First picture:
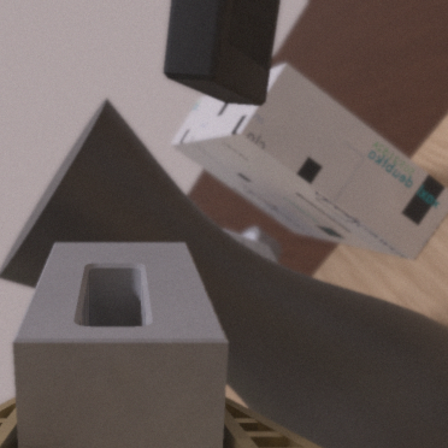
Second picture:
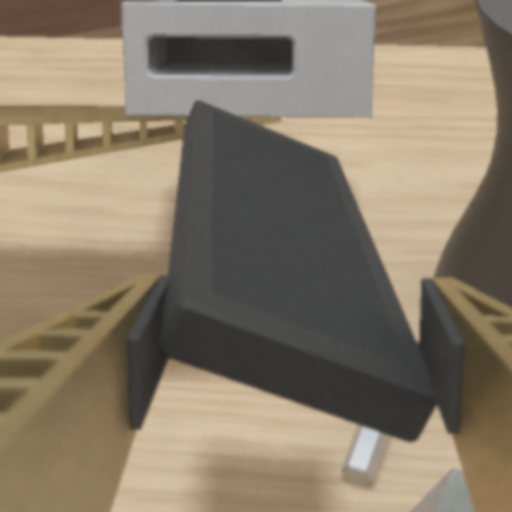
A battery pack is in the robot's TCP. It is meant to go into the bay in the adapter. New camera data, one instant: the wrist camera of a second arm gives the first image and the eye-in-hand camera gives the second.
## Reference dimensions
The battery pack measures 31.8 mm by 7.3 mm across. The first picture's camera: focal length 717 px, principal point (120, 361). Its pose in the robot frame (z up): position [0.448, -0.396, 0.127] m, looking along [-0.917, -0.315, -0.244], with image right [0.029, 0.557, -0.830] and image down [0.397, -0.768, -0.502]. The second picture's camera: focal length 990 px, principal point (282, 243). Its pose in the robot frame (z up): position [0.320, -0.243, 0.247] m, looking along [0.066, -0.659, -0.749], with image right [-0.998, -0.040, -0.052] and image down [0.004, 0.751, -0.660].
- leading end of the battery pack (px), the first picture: (219, 94)
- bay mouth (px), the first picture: (114, 289)
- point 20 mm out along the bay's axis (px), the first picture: (113, 145)
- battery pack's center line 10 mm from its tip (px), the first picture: (229, 19)
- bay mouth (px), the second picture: (220, 56)
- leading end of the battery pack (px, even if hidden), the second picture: (261, 143)
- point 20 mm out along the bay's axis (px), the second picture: (212, 64)
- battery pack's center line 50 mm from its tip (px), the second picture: (276, 227)
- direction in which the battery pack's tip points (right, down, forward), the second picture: [-0.07, -0.35, 0.93]
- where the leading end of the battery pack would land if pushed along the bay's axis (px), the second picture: (266, 125)
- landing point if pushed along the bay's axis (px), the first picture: (211, 272)
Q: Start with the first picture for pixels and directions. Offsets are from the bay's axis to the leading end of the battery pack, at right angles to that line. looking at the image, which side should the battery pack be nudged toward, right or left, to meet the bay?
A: left
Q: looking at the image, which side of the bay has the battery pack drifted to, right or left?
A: right
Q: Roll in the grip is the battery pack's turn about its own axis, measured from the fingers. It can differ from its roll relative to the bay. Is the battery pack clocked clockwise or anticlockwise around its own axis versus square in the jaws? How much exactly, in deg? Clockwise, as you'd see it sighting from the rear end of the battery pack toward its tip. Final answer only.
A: clockwise, 23°
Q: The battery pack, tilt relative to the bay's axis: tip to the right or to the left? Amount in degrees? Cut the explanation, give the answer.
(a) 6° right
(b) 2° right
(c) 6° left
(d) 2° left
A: c
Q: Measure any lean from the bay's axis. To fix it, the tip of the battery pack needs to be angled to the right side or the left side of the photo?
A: It needs to be angled to the right side.
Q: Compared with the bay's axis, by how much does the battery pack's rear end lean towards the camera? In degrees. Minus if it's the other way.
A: -5
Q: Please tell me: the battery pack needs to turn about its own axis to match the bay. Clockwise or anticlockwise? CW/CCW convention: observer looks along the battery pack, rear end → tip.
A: anticlockwise
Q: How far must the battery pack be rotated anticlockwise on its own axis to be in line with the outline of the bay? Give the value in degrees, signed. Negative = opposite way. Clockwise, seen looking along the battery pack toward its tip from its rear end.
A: 23
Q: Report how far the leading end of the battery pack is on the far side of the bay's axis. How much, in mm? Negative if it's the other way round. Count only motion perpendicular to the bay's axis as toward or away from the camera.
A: 11.3
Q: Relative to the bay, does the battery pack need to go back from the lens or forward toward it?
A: Forward toward the lens, 11.3 mm.
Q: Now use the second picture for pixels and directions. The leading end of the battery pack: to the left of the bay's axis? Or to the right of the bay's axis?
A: right
